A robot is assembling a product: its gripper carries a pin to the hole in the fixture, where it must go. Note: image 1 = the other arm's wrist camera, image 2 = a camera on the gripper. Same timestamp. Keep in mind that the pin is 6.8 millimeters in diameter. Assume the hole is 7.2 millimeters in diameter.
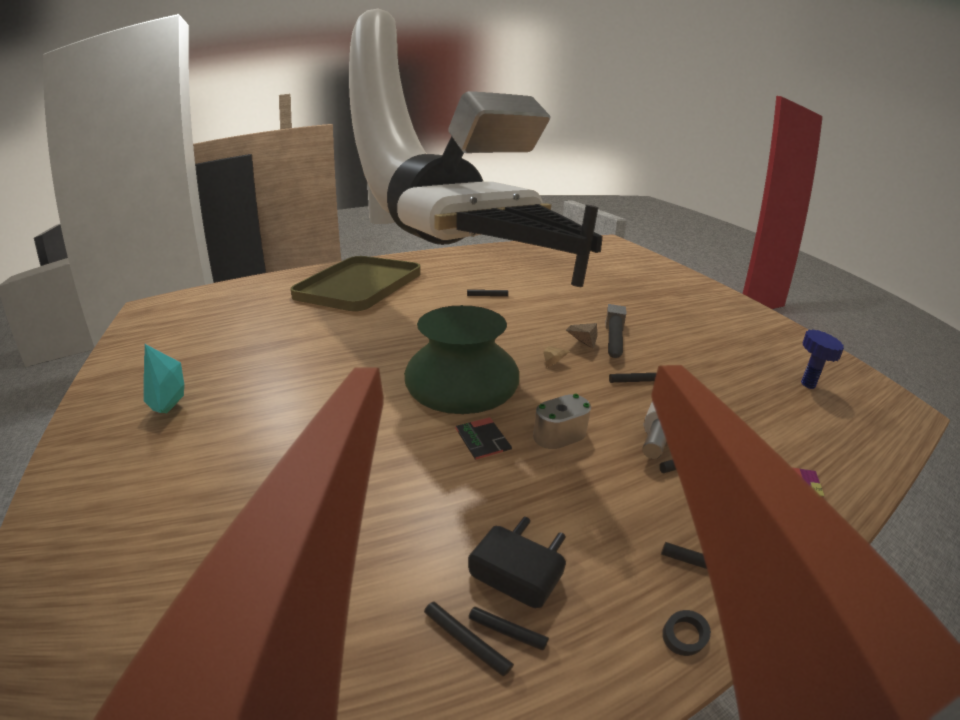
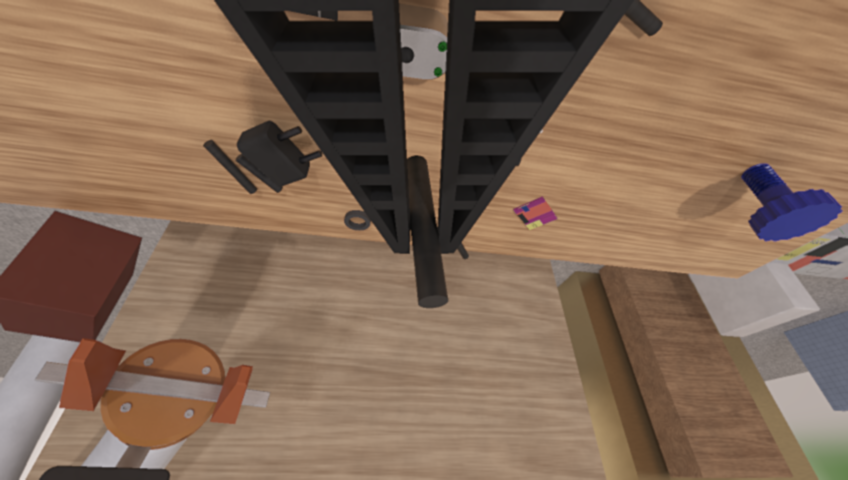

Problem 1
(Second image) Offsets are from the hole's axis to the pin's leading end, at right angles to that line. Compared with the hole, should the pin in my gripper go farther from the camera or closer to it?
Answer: It should go farther from the camera.
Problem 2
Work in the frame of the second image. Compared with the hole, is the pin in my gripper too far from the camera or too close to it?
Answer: It's too close to the camera.
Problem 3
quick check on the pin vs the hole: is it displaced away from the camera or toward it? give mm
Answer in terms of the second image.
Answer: toward the camera, 6 mm
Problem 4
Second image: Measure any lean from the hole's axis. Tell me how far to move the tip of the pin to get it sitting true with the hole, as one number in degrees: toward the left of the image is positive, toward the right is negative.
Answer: -6°
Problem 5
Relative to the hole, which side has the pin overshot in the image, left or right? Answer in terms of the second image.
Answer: Right
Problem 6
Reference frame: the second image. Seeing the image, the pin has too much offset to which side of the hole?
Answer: The right
